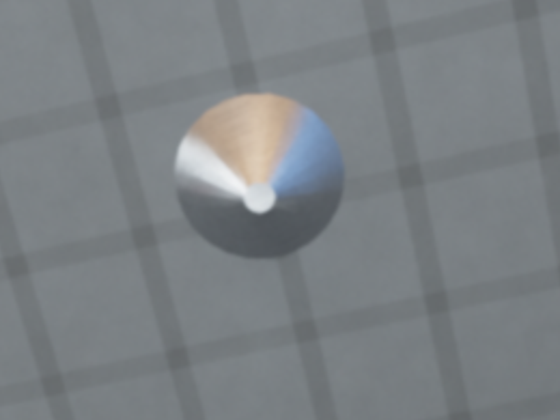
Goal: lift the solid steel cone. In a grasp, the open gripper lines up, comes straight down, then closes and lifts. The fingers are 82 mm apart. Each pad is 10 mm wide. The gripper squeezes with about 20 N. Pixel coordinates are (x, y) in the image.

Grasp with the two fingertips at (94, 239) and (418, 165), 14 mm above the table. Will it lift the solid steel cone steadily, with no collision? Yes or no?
No
